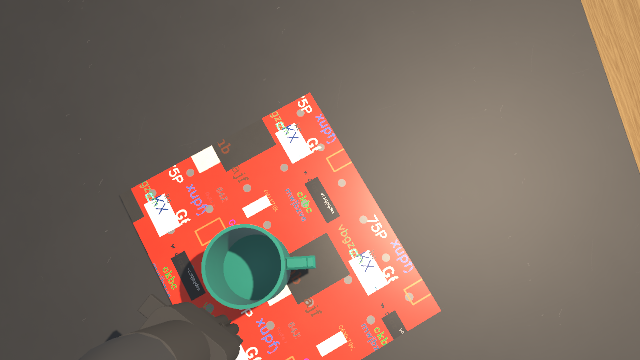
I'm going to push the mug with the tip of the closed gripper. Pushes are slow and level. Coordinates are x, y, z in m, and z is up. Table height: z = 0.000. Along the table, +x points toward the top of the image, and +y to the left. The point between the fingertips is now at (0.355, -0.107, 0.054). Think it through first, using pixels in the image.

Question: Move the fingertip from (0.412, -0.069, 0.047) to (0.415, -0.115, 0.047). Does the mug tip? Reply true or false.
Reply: Center of mass: (257, 266)
Path: (191, 268) to (237, 265)
The push is 0.047 m up, and the edge of the base is 0.033 m past the center of mass.
Tipping takes table friction over about 0.7, and most tables have less.
Answer: false
